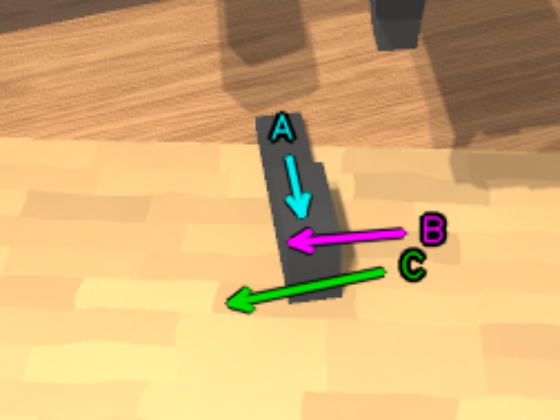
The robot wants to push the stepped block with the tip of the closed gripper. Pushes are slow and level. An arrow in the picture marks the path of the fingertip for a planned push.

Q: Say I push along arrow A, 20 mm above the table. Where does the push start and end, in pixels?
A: From [289, 158] to [301, 214]

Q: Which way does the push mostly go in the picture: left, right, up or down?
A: down

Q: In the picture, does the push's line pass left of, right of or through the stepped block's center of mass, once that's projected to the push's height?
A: Through it

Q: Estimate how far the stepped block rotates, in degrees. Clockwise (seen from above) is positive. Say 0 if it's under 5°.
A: 0
